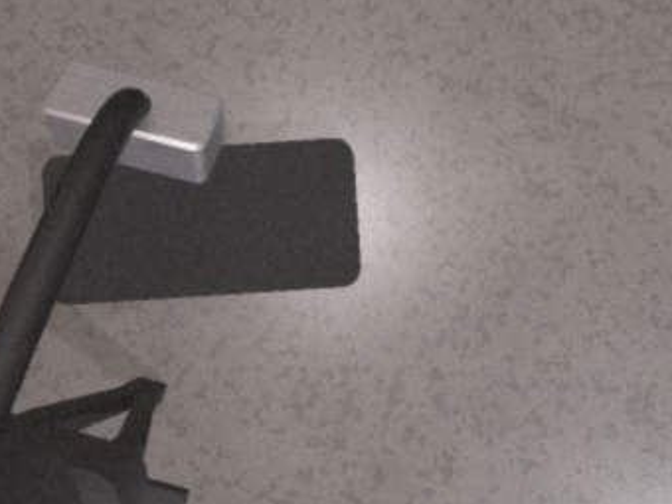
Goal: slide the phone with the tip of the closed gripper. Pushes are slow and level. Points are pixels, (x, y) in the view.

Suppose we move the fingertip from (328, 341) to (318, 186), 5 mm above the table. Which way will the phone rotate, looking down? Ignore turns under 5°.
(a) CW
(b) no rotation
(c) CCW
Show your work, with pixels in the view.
In the view, it goes mostly up.
The center of mass is at (203, 221).
The push's line passes right of the center of mass.
Pushing up, right of the center of mass, turns it counterclockwise.
Answer: c
